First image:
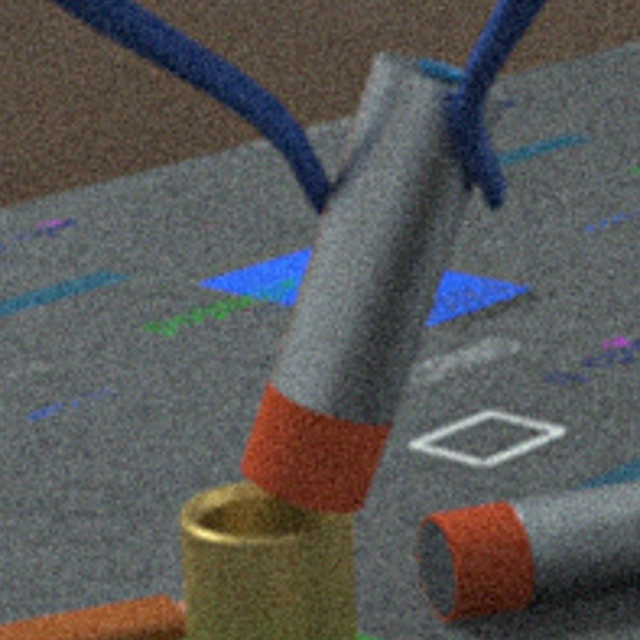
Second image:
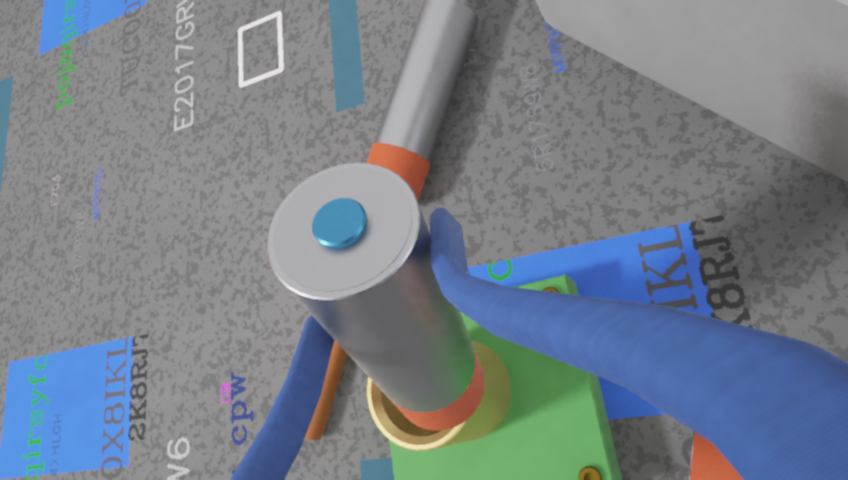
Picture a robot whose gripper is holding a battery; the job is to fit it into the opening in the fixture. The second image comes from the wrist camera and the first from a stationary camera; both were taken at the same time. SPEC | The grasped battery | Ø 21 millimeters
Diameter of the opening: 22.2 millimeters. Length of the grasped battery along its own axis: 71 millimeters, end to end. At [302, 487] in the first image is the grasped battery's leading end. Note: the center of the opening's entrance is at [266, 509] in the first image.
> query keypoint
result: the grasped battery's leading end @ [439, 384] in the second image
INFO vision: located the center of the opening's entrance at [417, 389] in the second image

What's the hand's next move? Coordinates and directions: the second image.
Tilt the battery's back end 16° toward the bottom of the picture and 12° to the far side, pivoting on its tip. Shift the battery 0.001 m toward the bottom of the picture and 0.008 m to the far side. Then guide it straight in.
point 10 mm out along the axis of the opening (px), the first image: [263, 451]
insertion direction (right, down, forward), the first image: [0.05, 0.94, 0.32]
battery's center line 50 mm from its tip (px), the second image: [381, 290]
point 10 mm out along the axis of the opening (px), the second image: [398, 389]
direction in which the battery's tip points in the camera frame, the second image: [0.21, 0.50, 0.84]
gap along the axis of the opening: 0.006 m
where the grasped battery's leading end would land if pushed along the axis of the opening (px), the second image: [448, 384]
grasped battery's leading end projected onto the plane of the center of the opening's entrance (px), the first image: [303, 520]
